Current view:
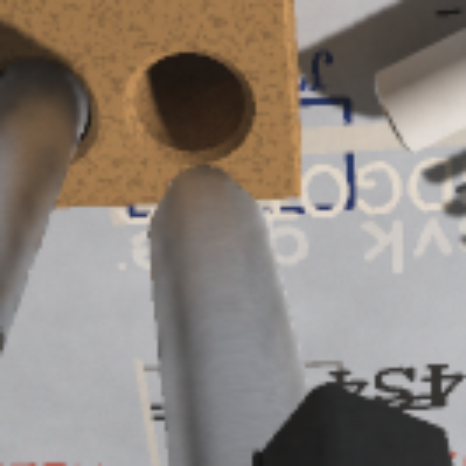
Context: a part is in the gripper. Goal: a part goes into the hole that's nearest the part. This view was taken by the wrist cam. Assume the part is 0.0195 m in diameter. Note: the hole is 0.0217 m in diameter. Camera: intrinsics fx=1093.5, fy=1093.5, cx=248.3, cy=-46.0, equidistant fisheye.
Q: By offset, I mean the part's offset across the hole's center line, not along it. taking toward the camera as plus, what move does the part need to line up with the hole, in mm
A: +2 mm
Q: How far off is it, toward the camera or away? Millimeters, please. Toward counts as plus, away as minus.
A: -2 mm
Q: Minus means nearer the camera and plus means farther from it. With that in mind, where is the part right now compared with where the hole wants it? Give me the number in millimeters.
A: +2 mm
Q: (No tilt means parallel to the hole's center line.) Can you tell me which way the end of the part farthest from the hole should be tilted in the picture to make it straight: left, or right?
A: Left
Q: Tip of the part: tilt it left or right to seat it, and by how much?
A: Right by 9.4°
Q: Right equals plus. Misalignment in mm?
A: 5 mm
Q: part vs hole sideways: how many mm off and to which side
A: 5 mm, right
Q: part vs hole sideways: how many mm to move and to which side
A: 5 mm, left
